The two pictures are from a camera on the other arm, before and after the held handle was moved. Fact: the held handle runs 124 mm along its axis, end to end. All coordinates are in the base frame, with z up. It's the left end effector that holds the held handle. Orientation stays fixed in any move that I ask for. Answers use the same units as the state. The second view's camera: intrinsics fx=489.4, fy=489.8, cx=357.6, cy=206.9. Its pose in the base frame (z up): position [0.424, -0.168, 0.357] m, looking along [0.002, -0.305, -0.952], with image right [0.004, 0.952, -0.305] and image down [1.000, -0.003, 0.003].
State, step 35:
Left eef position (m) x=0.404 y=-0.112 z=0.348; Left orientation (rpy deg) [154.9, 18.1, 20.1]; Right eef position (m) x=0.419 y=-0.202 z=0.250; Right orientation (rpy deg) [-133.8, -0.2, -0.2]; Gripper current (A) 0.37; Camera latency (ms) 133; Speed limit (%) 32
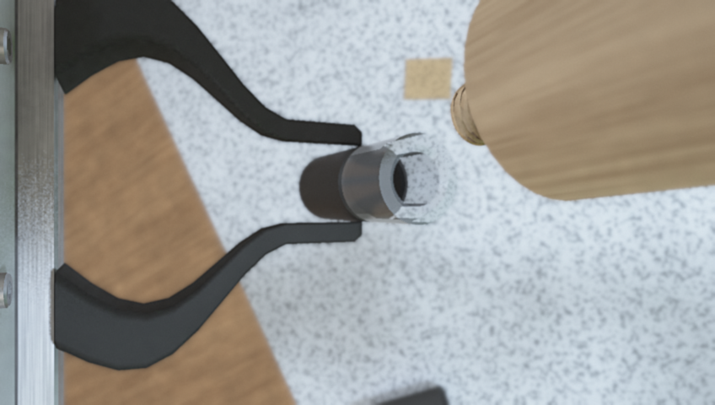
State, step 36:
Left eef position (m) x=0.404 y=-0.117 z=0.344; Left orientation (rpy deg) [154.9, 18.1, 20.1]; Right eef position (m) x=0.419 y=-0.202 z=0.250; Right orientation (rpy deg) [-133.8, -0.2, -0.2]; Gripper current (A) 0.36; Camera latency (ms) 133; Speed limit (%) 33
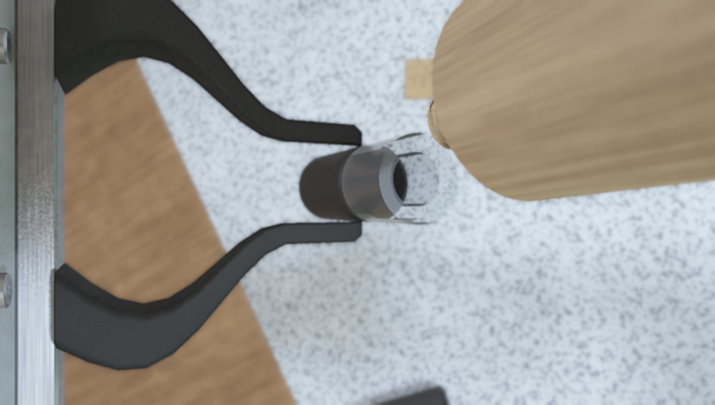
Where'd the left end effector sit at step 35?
x=0.404 y=-0.112 z=0.348
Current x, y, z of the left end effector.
x=0.404 y=-0.117 z=0.344
